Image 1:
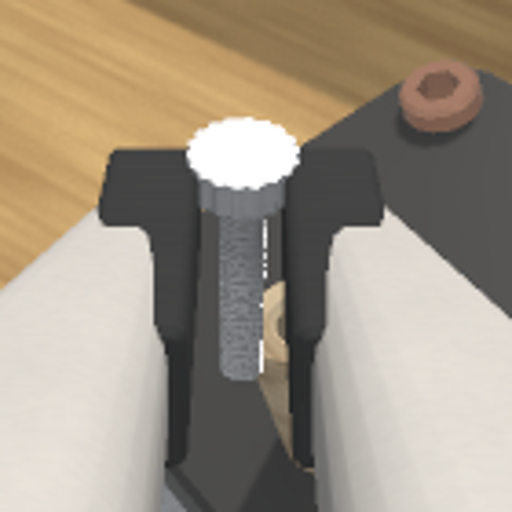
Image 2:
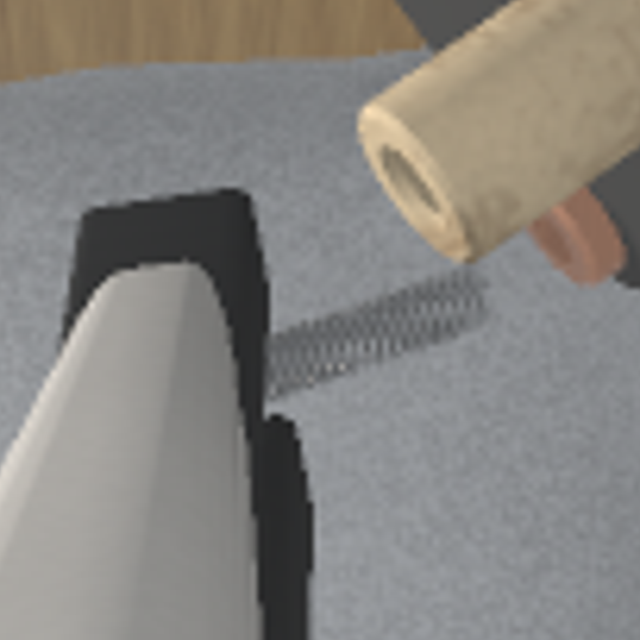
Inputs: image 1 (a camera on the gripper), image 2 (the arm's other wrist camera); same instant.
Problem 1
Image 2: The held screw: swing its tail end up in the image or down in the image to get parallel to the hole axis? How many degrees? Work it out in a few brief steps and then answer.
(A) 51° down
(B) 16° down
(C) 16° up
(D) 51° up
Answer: Tip at (482, 293)
10 mm back along its center line: (275, 366)
If it were straight, that would be at (301, 422)
The difference has a component of 61.1 px up in the image
At about 23.01 px/mm, that's 61.1 / 23.01 = 2.7 mm
Its tail end leans asin(2.7 / 10) = 16° that way, so its tip points down in the image
Answer: B

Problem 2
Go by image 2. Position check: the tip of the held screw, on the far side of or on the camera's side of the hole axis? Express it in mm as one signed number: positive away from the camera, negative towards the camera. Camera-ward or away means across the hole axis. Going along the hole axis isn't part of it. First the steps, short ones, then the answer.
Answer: Image 2: tip at (482, 293), hole at (412, 189)
Image 1: tip at (241, 367), hole at (299, 318)
Let g be the gap along the axis, d the offset away from image 2's camera, and s the offset downward in image 2
s ≈ 5.5 mm
In image 2 it looks 0.2 mm out along the axis: 0.96 g + 0.26 d = 0.2
In image 1 it looks -1.8 mm out along the axis: 0.68 g + 0.69 d - 0.24 s = -1.8
Solving: g = 0.5 mm, d = -1.2 mm
Answer: -1.2
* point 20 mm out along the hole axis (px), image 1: (224, 116)
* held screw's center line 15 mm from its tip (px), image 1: (242, 199)
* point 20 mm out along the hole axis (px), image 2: (50, 444)
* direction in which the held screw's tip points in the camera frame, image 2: [0.93, -0.31, 0.18]
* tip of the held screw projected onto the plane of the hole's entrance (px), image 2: (491, 287)
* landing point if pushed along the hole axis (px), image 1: (243, 371)
